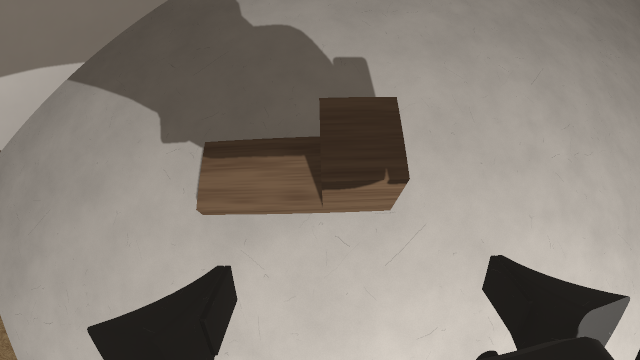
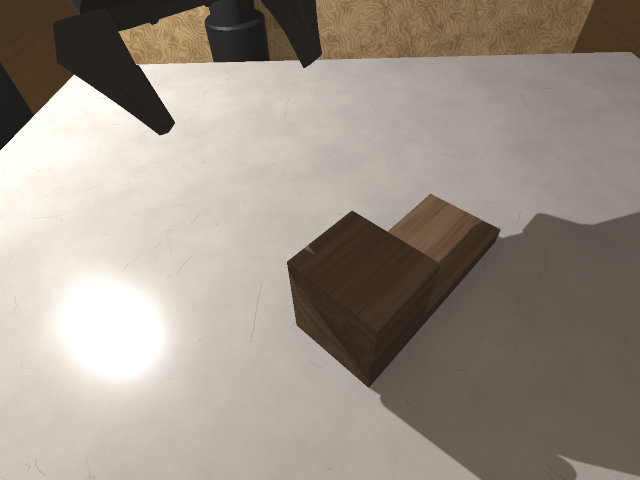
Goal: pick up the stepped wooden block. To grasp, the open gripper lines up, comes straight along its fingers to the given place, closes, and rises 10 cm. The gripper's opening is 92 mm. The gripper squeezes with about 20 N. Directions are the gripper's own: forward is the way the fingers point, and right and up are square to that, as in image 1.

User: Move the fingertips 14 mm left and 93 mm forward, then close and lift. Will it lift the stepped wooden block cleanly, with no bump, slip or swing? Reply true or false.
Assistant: false

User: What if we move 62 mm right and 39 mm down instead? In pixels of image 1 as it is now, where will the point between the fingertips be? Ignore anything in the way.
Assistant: [493, 338]

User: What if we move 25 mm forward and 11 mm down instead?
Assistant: [358, 269]

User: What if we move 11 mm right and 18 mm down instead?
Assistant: [393, 318]

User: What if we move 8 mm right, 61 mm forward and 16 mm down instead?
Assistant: [365, 239]

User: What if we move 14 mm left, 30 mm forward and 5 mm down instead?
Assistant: [324, 252]

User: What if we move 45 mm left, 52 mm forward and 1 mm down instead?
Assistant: [263, 223]

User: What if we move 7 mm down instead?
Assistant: [364, 298]
